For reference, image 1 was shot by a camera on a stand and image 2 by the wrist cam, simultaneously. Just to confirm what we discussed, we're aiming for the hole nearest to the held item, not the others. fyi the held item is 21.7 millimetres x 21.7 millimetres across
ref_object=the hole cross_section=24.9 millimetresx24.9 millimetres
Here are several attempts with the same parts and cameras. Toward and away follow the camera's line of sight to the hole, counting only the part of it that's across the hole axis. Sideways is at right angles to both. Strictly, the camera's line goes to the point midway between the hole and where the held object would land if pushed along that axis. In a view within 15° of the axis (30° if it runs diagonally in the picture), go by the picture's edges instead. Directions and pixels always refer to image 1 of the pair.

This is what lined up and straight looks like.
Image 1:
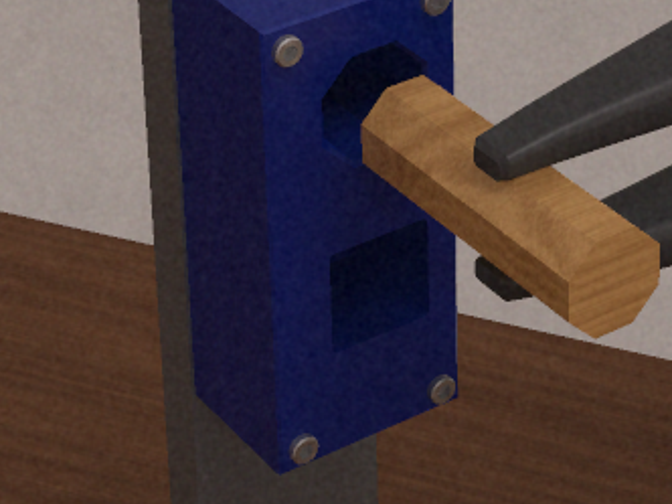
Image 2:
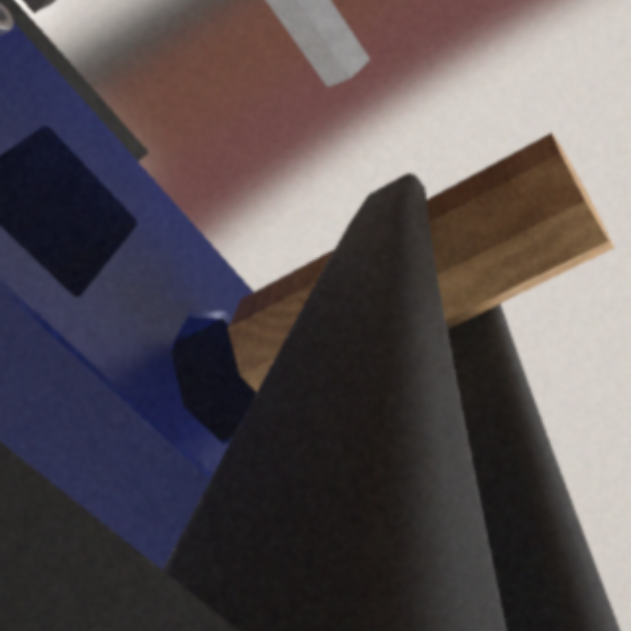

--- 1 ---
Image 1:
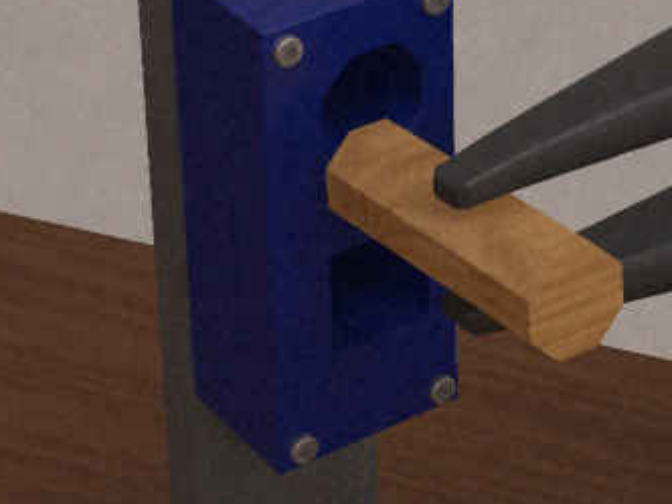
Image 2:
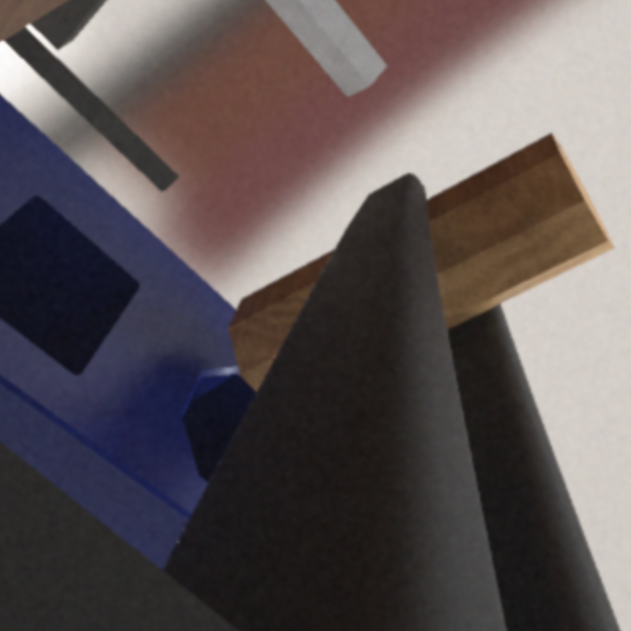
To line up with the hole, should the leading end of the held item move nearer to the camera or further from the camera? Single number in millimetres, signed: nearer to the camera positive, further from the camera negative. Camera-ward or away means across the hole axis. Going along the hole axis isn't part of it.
-0.2
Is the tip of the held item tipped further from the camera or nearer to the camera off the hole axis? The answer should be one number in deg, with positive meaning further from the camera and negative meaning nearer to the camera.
+4.1

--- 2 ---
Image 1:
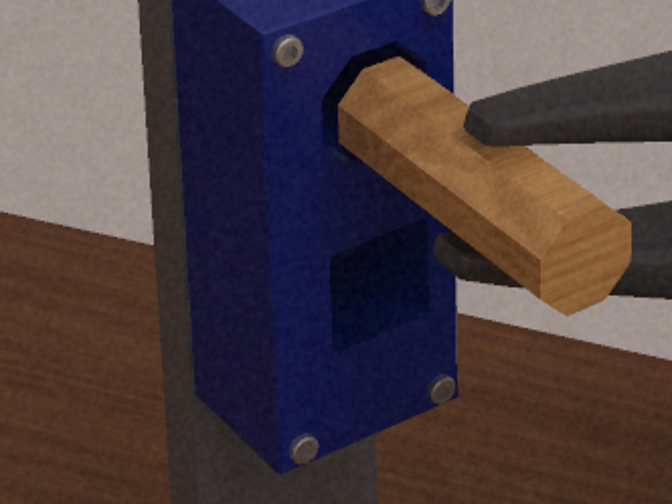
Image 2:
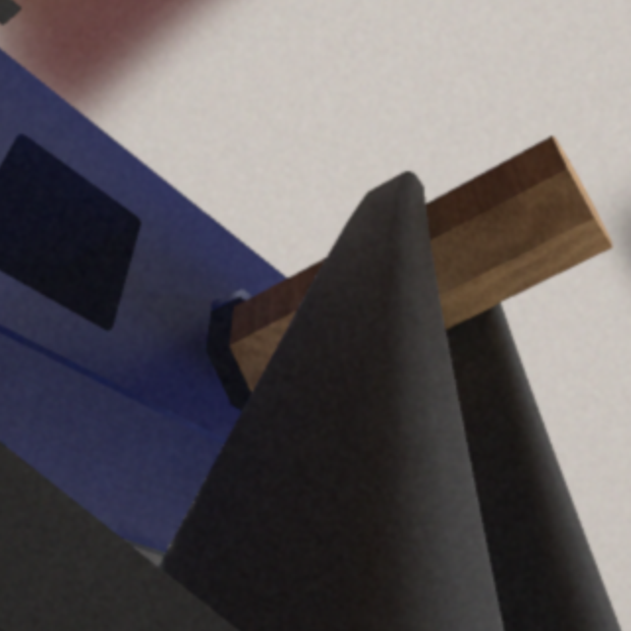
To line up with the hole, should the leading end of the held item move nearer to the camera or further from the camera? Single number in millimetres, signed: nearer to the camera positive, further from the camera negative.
-0.5
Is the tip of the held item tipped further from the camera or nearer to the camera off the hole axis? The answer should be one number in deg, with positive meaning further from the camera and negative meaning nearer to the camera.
-0.1

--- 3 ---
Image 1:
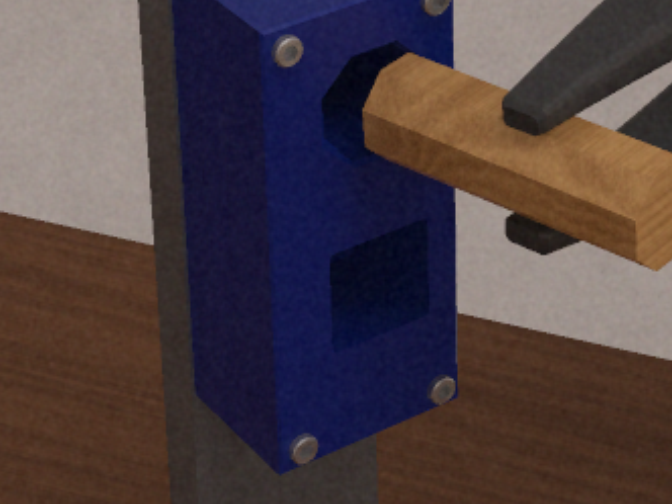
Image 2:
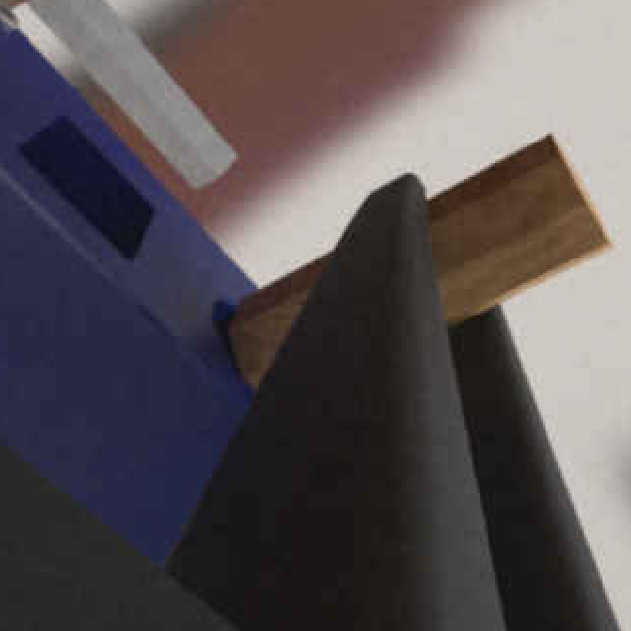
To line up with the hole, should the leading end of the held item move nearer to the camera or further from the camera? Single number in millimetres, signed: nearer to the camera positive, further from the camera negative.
+2.5
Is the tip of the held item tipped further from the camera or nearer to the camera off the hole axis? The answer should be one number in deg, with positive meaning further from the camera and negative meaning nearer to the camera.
-9.6

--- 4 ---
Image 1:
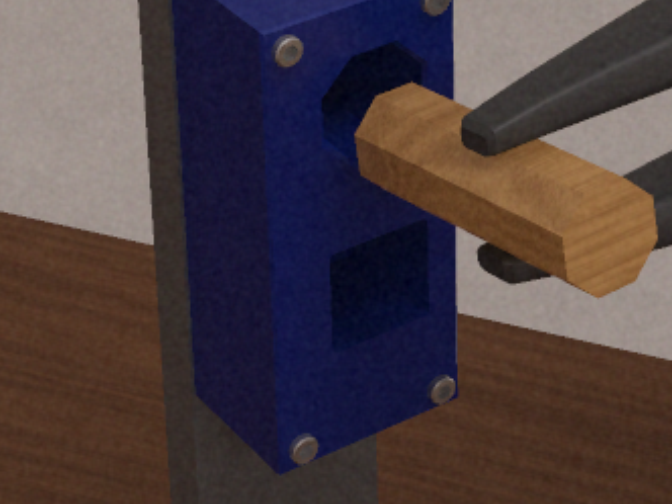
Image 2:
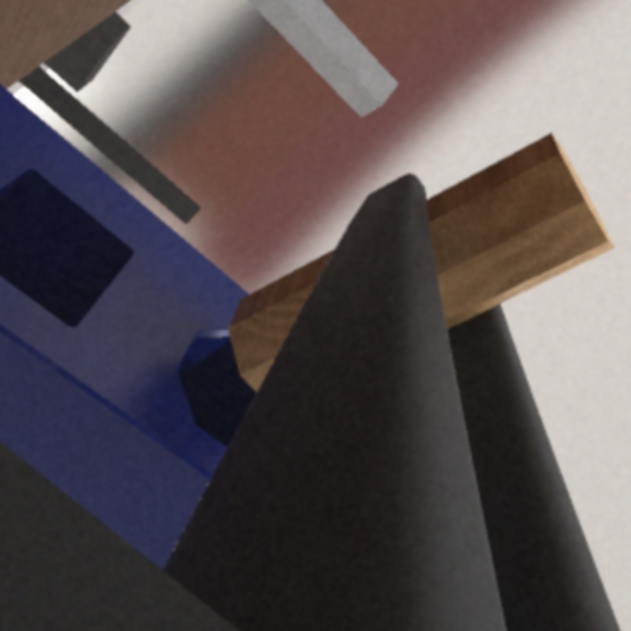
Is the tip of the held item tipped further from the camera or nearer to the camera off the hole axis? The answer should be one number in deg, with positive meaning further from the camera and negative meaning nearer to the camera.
+6.5
